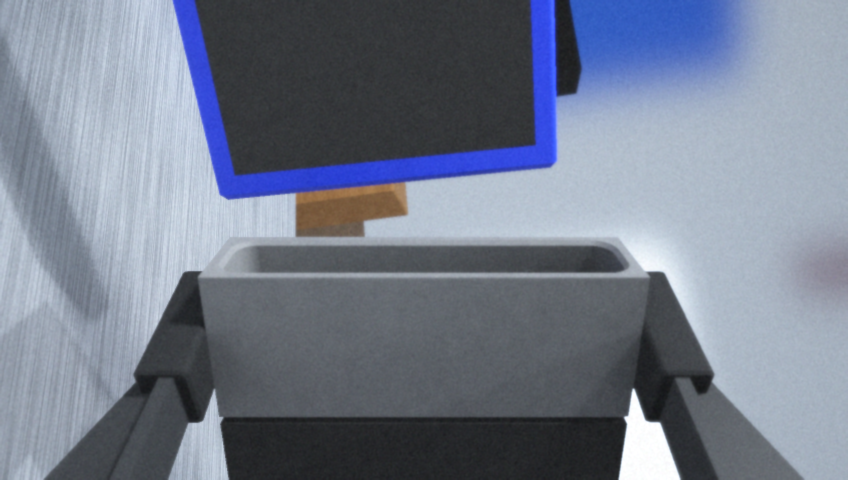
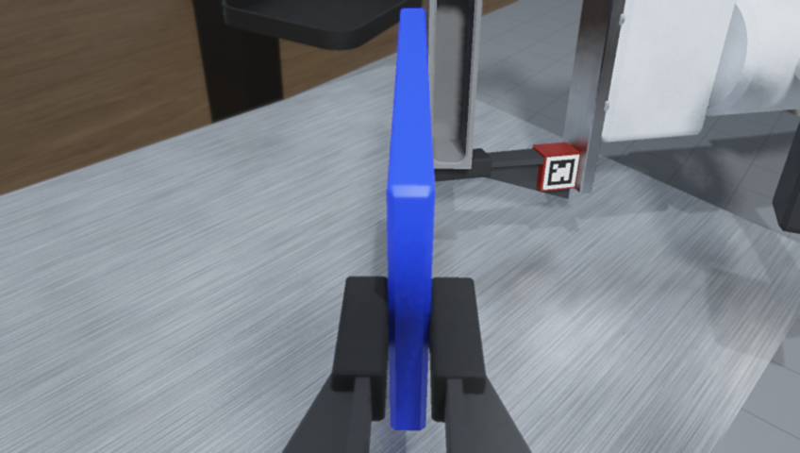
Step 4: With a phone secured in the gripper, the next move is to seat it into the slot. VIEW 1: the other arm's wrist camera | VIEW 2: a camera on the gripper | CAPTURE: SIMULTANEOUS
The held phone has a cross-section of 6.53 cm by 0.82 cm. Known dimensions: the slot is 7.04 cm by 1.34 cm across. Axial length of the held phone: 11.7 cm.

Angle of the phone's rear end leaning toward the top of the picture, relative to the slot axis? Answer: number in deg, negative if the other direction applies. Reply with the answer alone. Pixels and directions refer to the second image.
-6
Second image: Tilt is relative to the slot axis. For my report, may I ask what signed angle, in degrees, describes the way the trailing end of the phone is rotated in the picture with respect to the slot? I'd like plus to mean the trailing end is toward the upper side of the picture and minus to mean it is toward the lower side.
-6°
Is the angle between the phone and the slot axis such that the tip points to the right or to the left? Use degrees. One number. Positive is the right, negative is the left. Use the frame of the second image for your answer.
-1
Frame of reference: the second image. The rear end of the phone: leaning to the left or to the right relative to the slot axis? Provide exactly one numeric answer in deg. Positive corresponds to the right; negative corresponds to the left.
+1
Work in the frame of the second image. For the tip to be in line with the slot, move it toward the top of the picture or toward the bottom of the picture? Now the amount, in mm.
7.0 mm up
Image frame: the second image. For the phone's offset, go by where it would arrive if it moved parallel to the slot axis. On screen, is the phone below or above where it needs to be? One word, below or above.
below
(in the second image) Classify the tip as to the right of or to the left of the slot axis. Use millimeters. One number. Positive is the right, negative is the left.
-15.0
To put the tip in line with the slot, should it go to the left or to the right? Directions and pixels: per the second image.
Right
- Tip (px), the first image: (388, 179)
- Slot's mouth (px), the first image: (424, 255)
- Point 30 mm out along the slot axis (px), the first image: (424, 85)
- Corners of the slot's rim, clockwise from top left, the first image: (239, 241), (608, 241), (630, 271), (217, 271)
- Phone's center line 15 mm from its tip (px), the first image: (378, 103)
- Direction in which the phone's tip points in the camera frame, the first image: [0.10, 0.92, 0.38]
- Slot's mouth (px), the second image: (452, 74)
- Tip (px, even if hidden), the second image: (411, 100)
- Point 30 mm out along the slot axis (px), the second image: (457, 97)
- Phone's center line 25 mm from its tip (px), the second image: (411, 130)
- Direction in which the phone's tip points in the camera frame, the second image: [0.02, -0.57, 0.82]
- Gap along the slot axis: 9.8 mm
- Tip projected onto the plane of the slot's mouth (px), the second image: (412, 93)
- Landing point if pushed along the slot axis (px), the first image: (389, 226)
